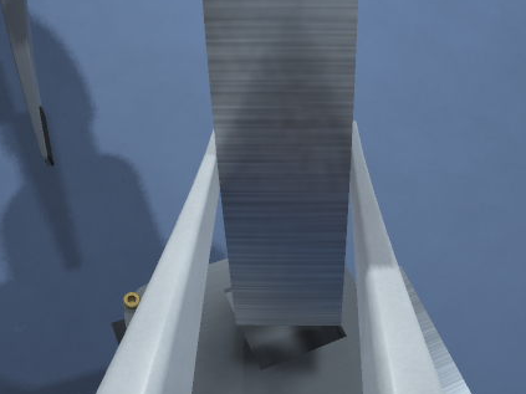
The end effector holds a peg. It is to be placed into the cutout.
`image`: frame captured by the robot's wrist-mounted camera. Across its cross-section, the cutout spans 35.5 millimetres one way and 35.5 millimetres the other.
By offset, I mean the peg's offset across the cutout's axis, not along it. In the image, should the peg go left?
No
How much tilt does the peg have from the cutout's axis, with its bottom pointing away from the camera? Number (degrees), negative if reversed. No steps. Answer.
-12.7
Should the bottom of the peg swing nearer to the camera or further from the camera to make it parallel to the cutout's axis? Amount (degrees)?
12.7° further
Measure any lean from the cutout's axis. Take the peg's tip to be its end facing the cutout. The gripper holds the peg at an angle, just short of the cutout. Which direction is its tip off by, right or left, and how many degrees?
Right, 11.0 degrees
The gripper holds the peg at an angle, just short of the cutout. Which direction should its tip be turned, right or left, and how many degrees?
Left, 11.0 degrees
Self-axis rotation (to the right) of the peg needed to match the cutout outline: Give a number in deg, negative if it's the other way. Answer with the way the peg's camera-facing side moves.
27.2
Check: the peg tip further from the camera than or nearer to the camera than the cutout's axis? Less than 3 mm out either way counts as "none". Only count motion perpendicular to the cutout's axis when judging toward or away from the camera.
none
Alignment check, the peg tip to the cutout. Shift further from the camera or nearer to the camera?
nearer
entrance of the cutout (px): (284,313)
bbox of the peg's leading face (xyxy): [236, 252, 340, 325]
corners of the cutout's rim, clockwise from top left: (223,289), (306,261), (346,336), (260,370)
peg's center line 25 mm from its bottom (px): (288,236)
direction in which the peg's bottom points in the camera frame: [0.01, 0.83, 0.56]
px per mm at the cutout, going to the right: 2.6
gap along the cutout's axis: 18 mm
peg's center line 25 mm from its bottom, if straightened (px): (298,252)
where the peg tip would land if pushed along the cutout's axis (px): (283,308)
